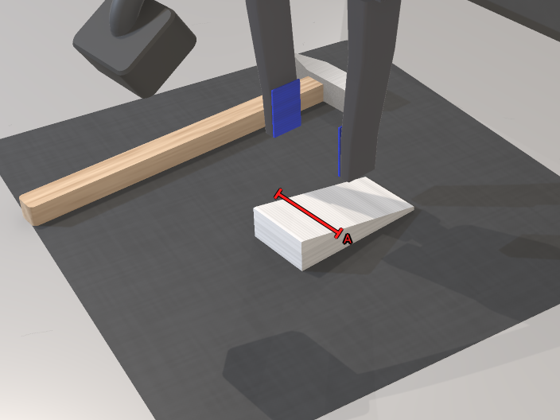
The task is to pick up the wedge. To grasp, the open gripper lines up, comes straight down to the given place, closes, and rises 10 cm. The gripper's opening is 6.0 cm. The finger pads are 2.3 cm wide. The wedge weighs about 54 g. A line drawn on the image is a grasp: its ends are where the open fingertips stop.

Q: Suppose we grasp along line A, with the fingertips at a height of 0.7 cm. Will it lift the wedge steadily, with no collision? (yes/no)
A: no
